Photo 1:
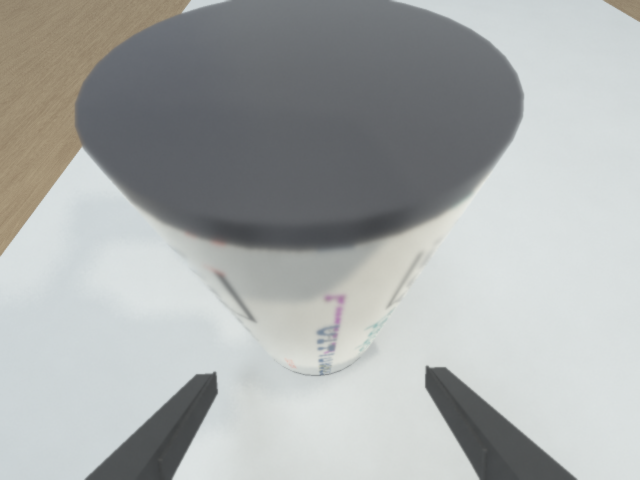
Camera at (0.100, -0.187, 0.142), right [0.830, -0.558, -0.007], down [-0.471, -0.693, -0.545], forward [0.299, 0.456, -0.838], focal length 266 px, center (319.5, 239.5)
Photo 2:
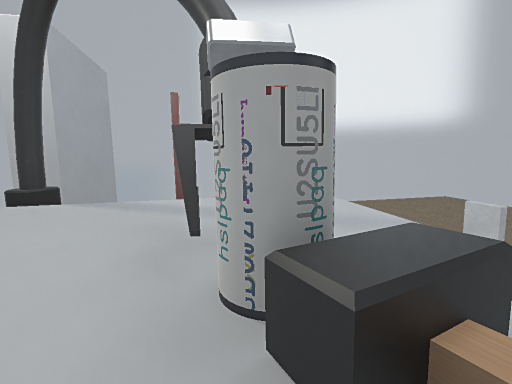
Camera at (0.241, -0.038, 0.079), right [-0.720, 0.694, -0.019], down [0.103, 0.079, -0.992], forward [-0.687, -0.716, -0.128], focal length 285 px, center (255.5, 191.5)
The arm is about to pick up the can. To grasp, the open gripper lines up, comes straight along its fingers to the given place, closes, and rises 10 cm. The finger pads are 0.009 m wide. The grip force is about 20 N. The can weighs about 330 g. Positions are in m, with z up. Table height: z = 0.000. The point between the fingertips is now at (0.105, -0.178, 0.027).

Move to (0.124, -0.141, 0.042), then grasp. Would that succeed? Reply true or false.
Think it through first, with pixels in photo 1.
Open fingertips: (214, 268) and (403, 263)
Their height above the table: 0.042 m
Way in: clear.
The fingers overlap it by 0.064 m from their tips.
Width at the pads: 0.065 m
Once gripped, the pads press on it head-on.
Weight: about 330 g
Center of mass: (313, 252)
The pads can hold that.
Answer: true

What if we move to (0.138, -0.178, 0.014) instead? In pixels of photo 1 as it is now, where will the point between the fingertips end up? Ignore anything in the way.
(380, 337)

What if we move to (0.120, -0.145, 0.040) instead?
(306, 279)

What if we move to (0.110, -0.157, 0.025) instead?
(302, 329)

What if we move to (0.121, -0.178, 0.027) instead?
(353, 354)

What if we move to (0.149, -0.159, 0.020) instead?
(374, 289)

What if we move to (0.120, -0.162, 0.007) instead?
(328, 334)
